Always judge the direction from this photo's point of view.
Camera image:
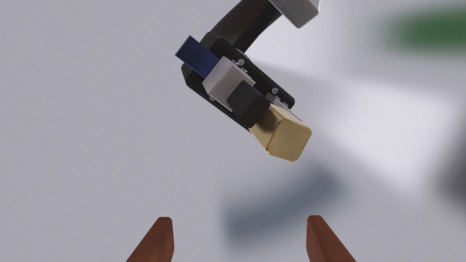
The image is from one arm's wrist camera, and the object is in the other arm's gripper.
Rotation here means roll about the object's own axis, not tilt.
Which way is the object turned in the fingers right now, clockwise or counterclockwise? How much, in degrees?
16° counterclockwise
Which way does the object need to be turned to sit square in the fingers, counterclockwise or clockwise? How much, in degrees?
16° clockwise
